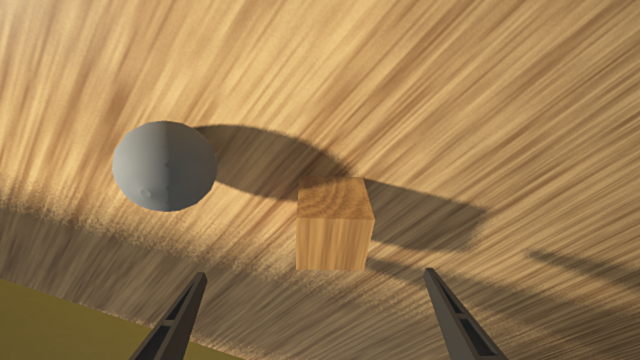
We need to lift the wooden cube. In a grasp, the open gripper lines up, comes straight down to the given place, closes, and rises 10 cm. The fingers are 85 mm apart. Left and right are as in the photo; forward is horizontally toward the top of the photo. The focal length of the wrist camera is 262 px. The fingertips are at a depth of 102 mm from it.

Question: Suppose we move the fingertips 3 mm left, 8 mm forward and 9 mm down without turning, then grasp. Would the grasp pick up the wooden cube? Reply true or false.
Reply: true
